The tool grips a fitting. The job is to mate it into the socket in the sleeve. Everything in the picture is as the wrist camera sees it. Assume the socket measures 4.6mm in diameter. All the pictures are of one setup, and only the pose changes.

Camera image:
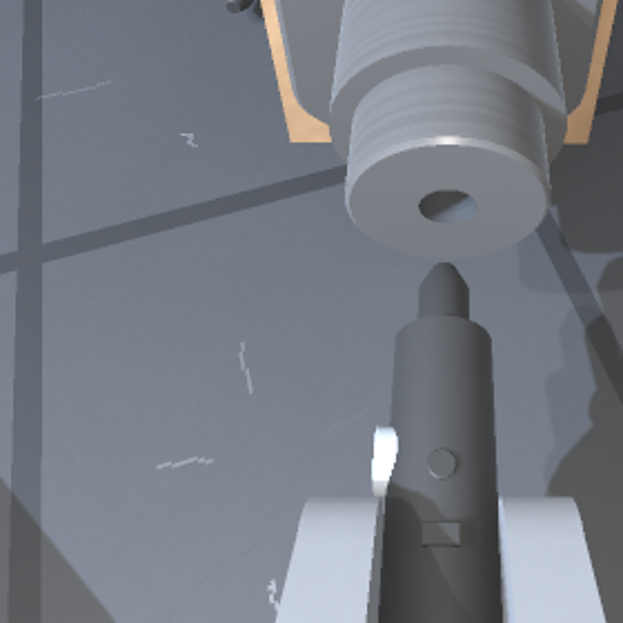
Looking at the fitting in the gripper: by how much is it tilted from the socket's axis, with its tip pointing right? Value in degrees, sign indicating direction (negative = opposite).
0.4

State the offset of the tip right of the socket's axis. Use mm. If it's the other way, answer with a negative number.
0

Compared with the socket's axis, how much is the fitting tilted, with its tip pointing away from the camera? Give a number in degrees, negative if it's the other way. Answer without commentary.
5.7

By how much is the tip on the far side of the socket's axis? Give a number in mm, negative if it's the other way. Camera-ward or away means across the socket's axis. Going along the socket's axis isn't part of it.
5

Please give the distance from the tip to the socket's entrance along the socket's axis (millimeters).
2 mm

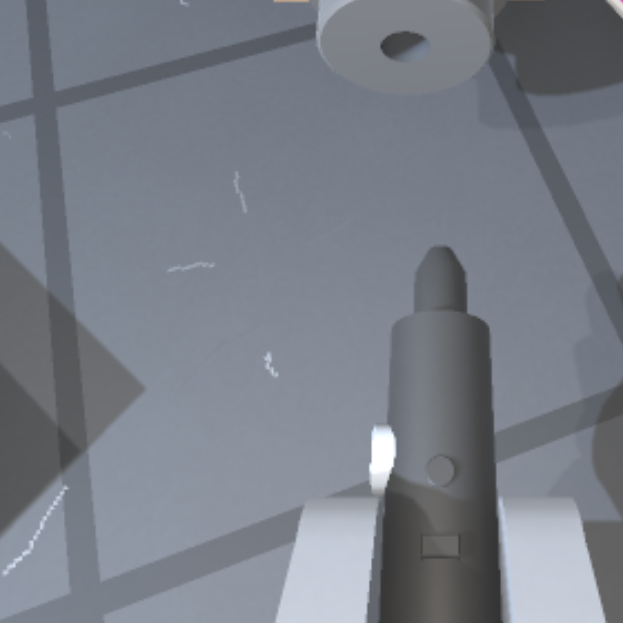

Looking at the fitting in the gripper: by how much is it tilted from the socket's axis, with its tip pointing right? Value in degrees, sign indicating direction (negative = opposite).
0.4

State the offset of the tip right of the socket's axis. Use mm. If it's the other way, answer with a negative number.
3

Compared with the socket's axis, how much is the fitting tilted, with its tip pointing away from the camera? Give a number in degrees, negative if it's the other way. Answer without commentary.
6.9

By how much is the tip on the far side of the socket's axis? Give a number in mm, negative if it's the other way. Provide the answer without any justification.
2

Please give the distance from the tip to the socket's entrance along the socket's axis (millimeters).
19 mm

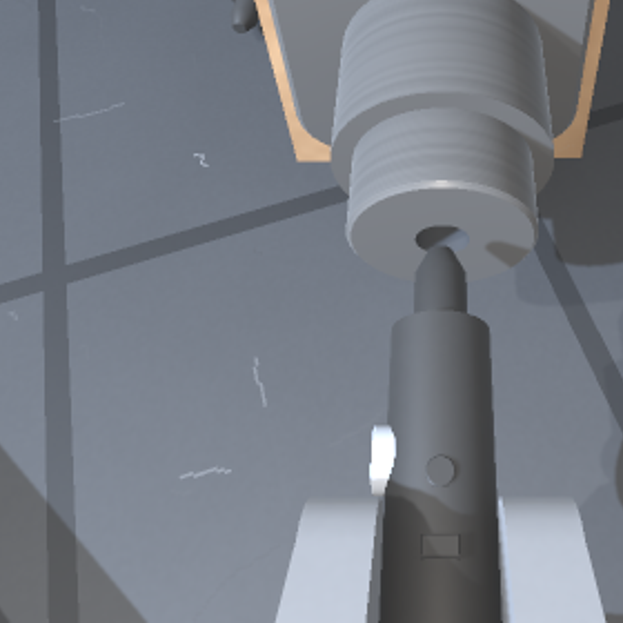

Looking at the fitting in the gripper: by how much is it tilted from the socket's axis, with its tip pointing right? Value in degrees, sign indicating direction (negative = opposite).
0.0

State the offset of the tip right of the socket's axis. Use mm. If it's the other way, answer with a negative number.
0

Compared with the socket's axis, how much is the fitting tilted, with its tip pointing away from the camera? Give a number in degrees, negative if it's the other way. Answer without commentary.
0.0

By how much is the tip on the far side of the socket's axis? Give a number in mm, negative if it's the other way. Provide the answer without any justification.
-3

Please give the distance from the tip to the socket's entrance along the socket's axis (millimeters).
3 mm

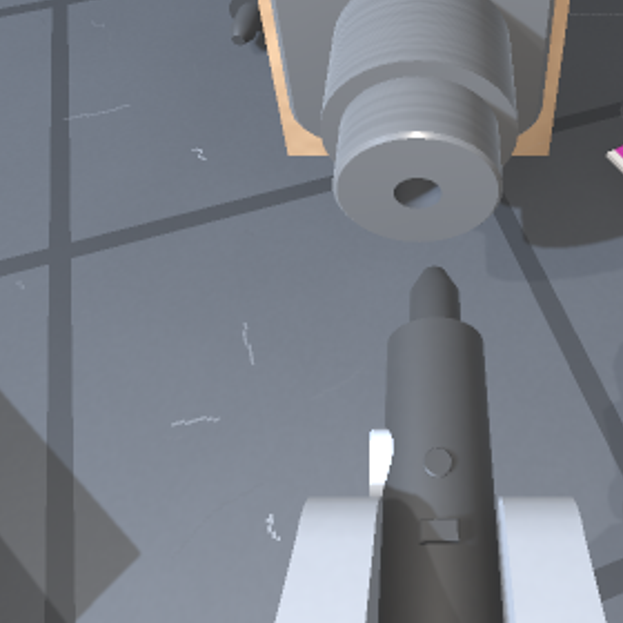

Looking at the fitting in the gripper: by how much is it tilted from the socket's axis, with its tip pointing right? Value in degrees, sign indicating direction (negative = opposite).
-1.2

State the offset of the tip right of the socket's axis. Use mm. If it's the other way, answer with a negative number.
2

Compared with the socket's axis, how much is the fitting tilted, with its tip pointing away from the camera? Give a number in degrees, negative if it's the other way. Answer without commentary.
4.0

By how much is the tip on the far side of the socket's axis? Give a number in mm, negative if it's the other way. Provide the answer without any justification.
-4

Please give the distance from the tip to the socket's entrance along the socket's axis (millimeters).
11 mm

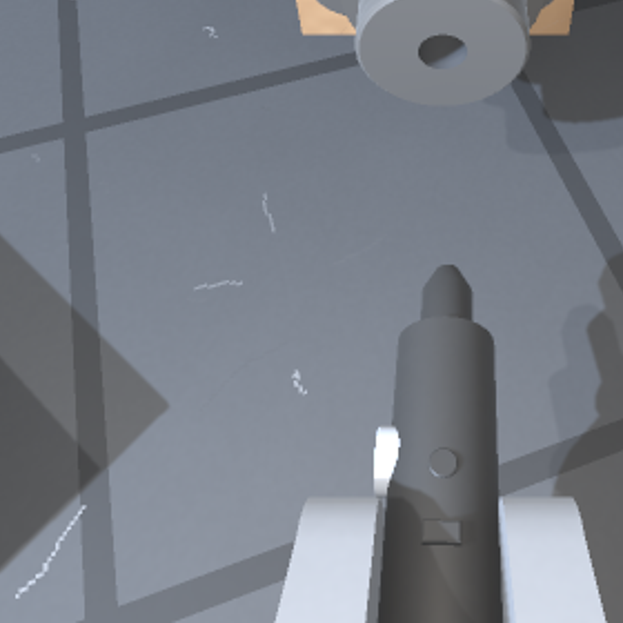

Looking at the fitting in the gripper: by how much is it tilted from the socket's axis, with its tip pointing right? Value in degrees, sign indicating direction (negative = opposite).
1.3

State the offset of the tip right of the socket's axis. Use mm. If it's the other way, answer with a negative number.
0

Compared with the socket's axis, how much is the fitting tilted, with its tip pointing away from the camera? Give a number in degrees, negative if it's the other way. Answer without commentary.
8.6

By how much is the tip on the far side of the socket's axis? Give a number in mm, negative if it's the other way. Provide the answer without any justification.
6

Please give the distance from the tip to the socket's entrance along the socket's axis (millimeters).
20 mm

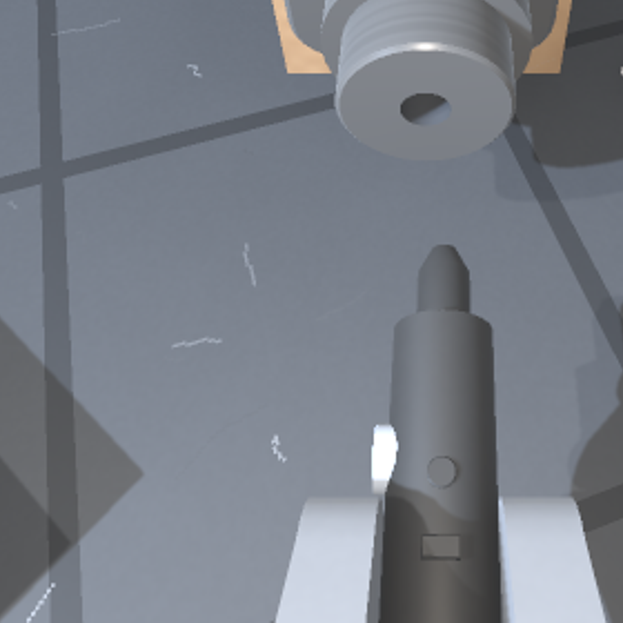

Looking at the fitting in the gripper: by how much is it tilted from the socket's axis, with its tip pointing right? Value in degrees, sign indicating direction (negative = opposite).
0.7

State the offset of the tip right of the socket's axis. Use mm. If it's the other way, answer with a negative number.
2

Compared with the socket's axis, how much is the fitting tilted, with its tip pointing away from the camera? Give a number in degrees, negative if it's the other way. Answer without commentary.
-0.6

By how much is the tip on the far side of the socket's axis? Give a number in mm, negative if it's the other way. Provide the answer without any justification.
1

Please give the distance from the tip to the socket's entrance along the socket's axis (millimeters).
14 mm

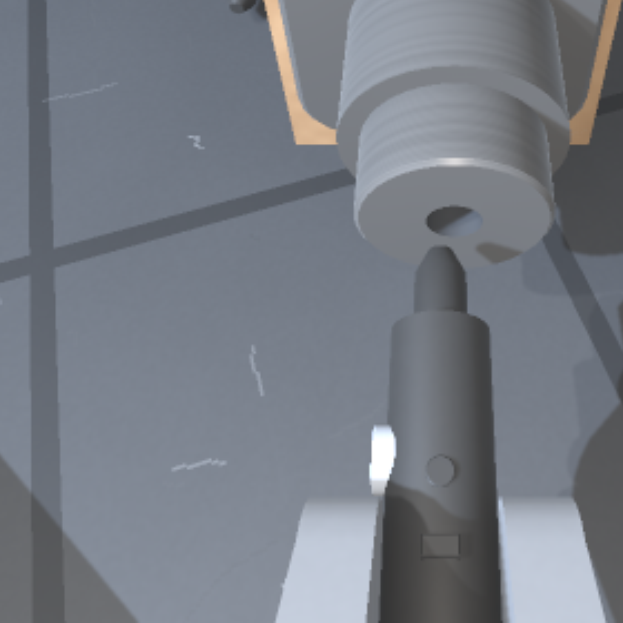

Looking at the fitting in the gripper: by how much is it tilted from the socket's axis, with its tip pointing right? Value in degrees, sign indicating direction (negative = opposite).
0.0

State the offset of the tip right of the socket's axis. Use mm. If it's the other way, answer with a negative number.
-1

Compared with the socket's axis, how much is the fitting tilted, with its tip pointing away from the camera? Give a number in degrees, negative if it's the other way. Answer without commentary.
0.0

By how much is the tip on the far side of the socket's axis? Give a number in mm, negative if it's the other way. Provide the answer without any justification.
1

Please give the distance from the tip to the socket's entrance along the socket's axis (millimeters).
2 mm

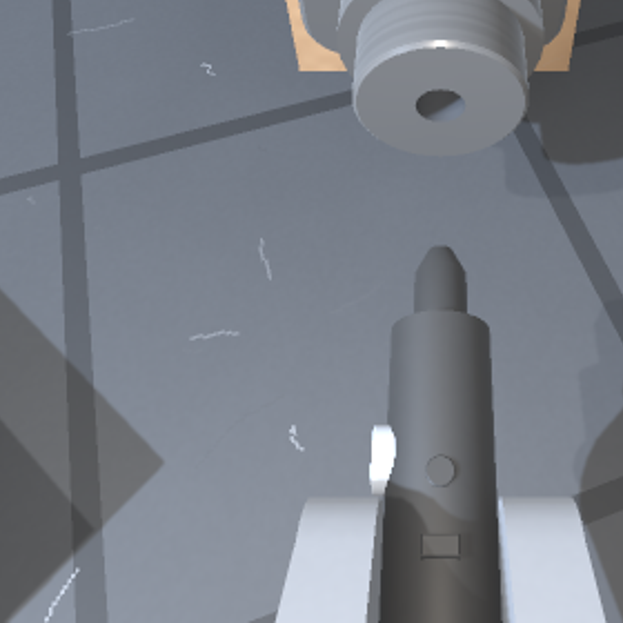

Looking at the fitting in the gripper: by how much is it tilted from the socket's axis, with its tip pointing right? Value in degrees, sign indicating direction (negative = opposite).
0.0

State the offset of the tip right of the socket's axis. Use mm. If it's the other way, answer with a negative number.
0

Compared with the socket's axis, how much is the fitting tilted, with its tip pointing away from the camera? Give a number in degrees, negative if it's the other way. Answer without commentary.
0.0

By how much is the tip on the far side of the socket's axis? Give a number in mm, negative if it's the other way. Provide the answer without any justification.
0

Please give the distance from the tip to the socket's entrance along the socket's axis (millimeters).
15 mm
